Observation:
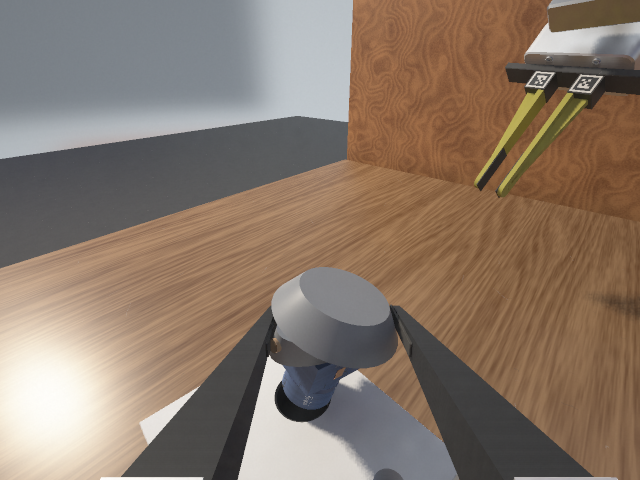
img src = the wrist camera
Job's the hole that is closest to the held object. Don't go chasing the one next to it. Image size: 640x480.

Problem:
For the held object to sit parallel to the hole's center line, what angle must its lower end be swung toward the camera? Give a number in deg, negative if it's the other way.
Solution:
-2.9

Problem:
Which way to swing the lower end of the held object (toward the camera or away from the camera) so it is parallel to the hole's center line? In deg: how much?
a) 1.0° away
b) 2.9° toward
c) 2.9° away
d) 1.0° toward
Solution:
c

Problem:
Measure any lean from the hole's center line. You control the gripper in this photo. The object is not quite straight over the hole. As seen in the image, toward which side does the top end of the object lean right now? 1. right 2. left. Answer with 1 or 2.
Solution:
1

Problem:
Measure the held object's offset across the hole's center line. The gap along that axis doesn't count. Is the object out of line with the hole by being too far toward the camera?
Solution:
No

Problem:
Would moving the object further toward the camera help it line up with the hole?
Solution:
Yes
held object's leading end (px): (306, 387)
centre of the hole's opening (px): (303, 394)
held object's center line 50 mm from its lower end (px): (341, 300)
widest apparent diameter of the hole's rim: 53 px
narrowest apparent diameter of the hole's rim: 47 px
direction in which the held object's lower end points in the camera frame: [-0.30, 0.87, 0.39]
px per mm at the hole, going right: 2.2
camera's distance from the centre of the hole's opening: 16.7 cm
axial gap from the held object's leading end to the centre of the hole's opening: 4.0 mm
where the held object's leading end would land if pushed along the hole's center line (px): (307, 392)
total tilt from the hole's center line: 17.7°
